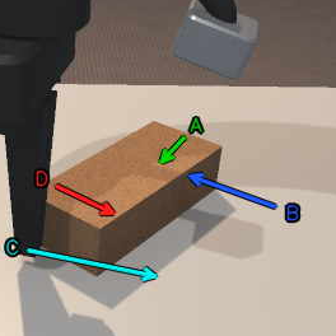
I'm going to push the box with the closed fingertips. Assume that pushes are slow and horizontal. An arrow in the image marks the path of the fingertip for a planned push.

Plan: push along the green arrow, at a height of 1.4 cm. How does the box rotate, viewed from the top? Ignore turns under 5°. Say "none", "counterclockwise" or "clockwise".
none
